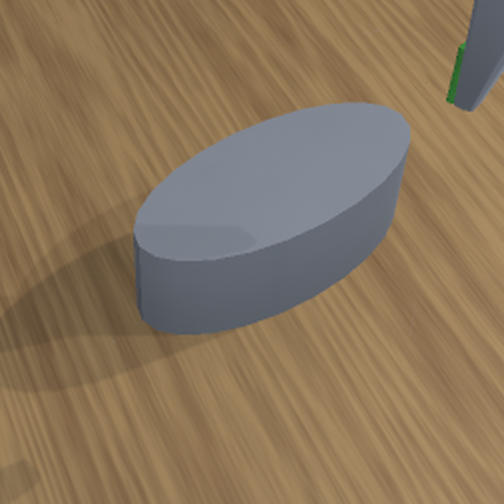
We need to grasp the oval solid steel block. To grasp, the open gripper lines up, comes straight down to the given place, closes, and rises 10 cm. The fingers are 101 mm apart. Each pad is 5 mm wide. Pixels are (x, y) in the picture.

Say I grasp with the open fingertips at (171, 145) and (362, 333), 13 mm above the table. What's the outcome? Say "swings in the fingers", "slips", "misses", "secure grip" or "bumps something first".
secure grip
